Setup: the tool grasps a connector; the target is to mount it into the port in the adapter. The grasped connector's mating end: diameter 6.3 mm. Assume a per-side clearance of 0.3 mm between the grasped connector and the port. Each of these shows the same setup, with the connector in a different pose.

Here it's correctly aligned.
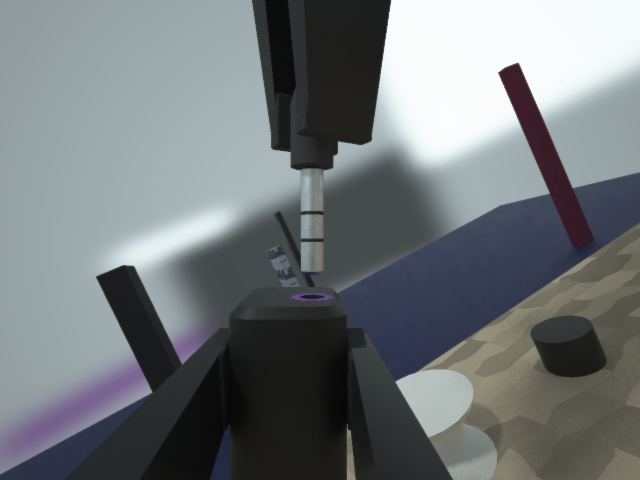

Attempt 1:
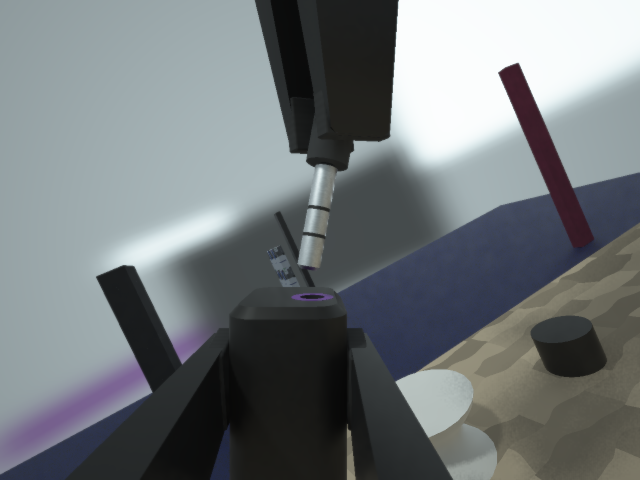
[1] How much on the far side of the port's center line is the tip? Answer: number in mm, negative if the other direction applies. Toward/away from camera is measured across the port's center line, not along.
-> -1.5
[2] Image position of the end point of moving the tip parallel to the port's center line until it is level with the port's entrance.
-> [308, 297]

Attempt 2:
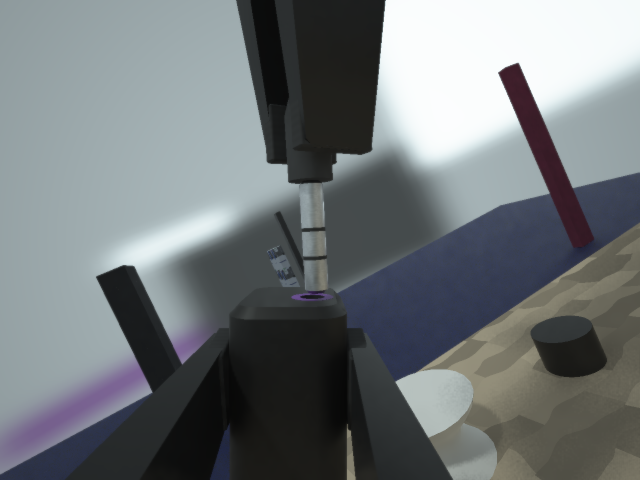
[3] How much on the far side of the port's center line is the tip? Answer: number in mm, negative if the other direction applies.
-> -3.7
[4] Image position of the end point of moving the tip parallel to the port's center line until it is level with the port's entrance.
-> [317, 299]

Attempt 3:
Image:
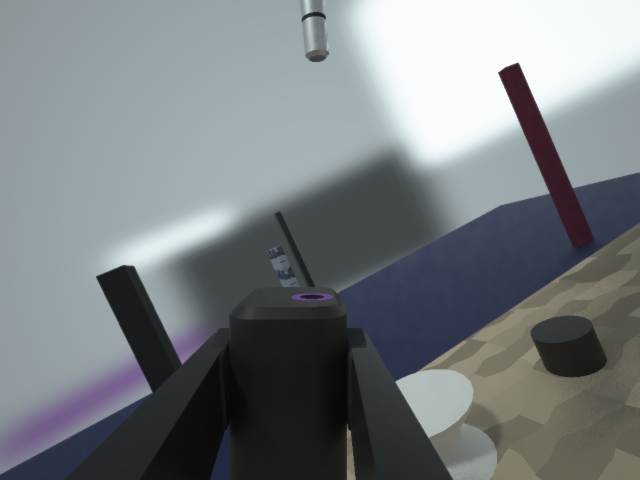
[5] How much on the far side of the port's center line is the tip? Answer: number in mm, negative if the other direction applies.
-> -5.0
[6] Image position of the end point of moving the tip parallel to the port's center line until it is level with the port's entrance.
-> [318, 300]

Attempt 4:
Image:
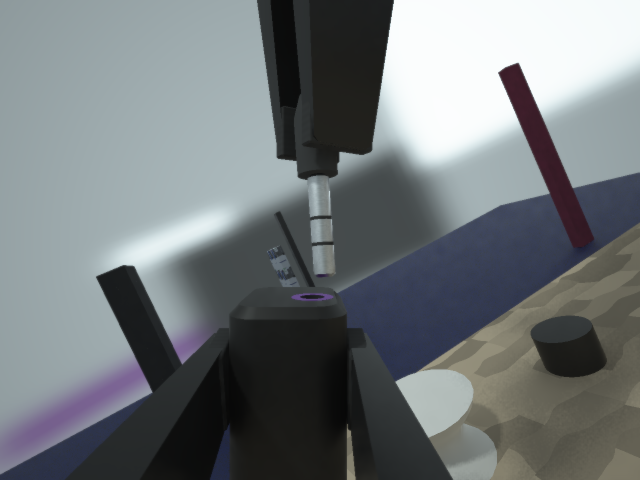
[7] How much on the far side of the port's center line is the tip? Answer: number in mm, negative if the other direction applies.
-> +2.9
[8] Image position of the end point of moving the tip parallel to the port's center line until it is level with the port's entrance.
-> [325, 295]

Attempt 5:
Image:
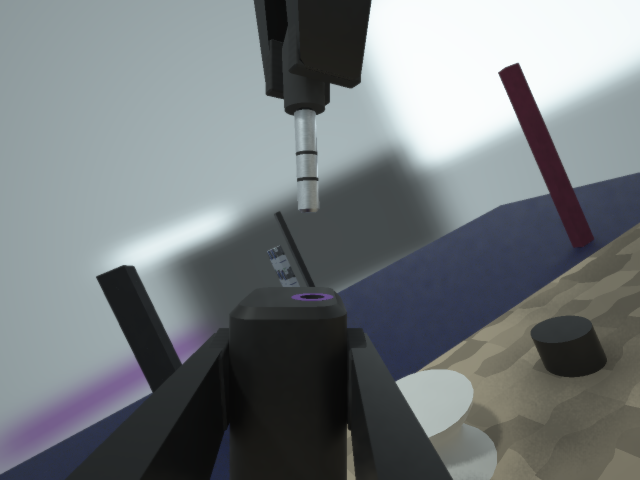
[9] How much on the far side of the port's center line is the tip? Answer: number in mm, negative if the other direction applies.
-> +5.3
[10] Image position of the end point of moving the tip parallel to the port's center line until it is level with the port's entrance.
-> [309, 293]

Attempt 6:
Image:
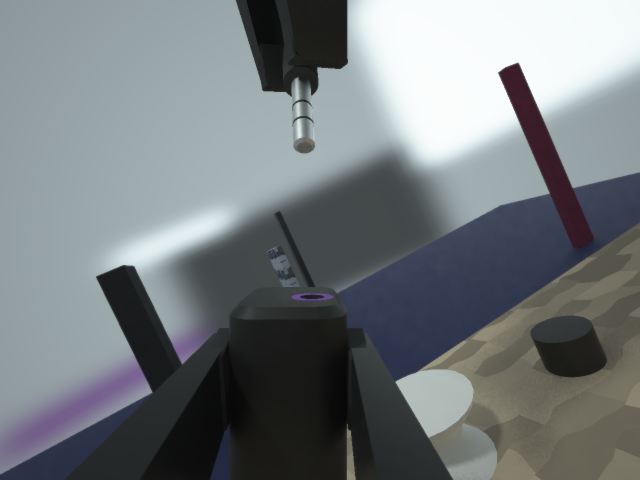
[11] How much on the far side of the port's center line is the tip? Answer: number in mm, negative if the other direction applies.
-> +3.5
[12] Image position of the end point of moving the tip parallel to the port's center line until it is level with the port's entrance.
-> [304, 294]

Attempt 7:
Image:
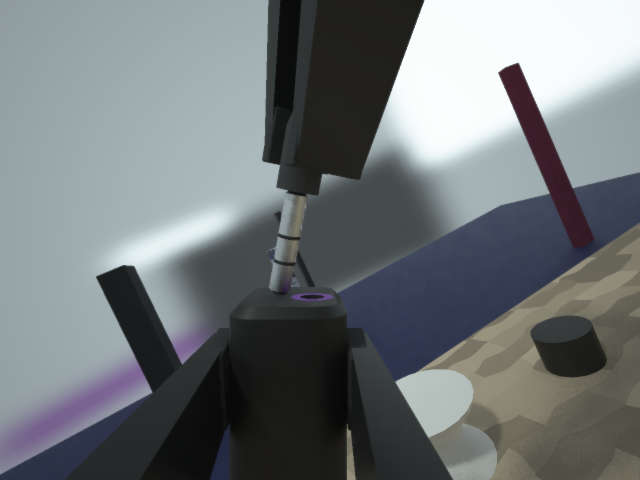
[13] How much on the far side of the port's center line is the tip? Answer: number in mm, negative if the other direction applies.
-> +5.6
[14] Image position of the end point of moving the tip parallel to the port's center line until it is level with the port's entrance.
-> [279, 294]
